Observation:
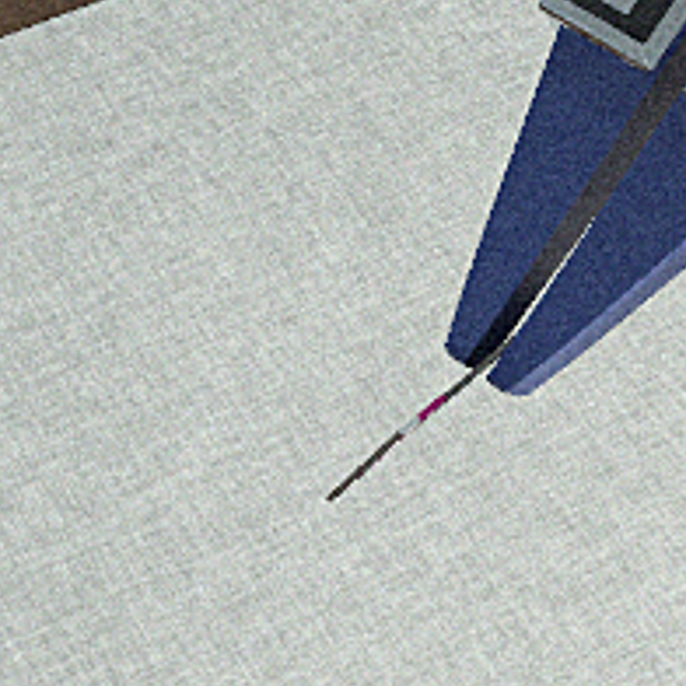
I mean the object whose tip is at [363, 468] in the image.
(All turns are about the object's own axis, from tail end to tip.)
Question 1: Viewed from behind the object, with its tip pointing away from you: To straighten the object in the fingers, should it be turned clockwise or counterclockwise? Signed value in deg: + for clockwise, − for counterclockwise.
+17
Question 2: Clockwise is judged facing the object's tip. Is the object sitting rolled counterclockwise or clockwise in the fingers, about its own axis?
clockwise
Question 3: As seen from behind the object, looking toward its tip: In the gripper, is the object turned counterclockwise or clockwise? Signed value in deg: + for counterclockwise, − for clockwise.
+17
